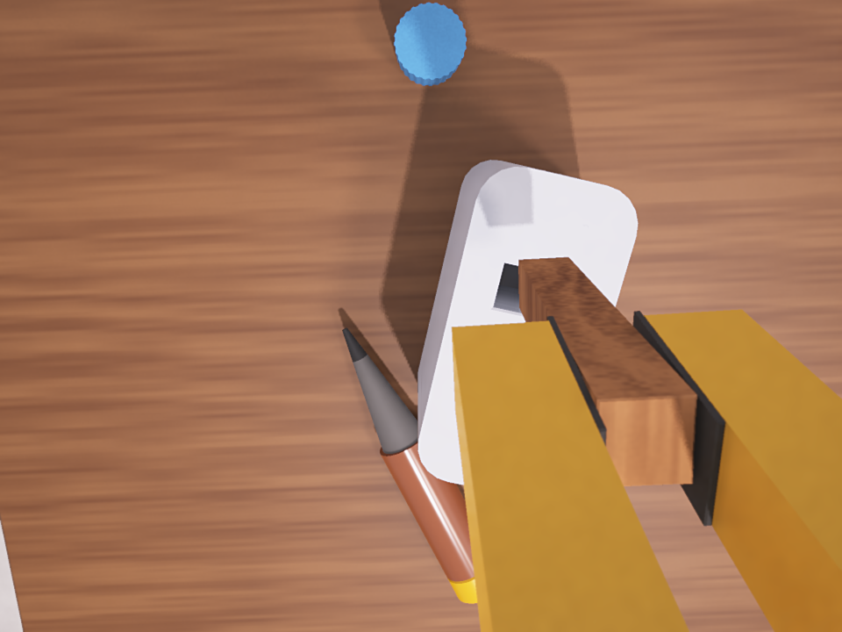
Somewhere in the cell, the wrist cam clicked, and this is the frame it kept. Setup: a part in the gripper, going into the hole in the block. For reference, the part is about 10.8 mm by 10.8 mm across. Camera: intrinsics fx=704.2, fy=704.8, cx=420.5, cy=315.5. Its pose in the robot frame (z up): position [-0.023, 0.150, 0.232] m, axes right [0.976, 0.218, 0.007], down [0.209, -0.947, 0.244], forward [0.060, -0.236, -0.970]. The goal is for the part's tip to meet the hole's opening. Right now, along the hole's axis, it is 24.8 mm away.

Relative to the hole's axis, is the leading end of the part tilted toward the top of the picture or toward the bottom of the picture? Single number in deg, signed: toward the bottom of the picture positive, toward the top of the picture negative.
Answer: -2
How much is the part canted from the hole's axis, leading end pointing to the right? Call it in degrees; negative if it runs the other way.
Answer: 2
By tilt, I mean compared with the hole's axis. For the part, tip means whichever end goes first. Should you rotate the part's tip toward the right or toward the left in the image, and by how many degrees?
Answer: Toward the left, 2°
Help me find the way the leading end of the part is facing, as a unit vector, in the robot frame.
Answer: [0.02, 0.04, -1.00]
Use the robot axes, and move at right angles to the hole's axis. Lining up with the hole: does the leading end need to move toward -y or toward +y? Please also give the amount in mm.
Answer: 7.1 mm -y
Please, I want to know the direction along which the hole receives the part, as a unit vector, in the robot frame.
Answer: [0.00, 0.00, -1.00]
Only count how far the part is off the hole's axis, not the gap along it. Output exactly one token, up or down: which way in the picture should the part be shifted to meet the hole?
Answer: down
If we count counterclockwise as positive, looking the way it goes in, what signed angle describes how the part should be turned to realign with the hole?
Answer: -16°
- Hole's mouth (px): (521, 290)
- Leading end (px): (543, 282)
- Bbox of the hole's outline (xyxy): [493, 262, 549, 317]
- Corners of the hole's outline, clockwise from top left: (504, 262), (549, 273), (537, 317), (493, 307)
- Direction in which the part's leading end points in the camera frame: [0.02, -0.27, 0.96]
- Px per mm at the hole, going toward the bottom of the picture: 3.9
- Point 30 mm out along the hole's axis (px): (541, 319)
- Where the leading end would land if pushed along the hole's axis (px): (526, 262)
